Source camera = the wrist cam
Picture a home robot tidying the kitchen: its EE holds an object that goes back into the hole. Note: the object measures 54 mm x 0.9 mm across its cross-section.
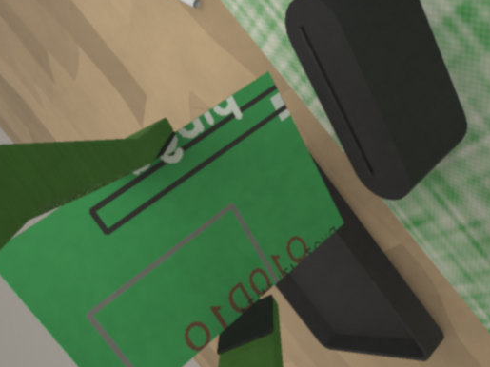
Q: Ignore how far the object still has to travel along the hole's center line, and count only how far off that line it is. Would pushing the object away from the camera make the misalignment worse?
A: No
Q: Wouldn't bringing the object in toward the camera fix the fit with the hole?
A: No
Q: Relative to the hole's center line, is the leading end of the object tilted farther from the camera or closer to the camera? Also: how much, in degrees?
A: Closer, 3°
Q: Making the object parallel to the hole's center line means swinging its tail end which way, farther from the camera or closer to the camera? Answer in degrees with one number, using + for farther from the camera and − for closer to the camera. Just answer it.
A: -3
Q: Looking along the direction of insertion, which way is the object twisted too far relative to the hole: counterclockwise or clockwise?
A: clockwise
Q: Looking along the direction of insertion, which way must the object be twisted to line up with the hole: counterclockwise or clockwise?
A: counterclockwise
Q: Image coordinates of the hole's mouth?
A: (338, 105)
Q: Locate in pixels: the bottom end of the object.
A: (308, 151)
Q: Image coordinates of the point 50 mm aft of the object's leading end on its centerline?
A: (178, 252)
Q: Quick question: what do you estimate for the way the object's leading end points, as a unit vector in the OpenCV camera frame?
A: [0.72, -0.57, 0.39]
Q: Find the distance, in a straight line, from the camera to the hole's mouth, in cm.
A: 16.9 cm
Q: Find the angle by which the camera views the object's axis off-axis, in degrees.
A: 60°
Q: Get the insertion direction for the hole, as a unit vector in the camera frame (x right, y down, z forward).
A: [0.69, -0.58, 0.43]
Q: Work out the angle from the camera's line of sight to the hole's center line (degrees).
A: 51°
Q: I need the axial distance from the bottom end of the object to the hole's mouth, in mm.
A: 23 mm
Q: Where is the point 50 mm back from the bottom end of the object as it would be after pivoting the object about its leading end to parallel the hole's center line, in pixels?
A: (182, 253)
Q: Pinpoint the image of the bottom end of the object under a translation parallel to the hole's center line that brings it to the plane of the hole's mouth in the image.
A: (354, 115)
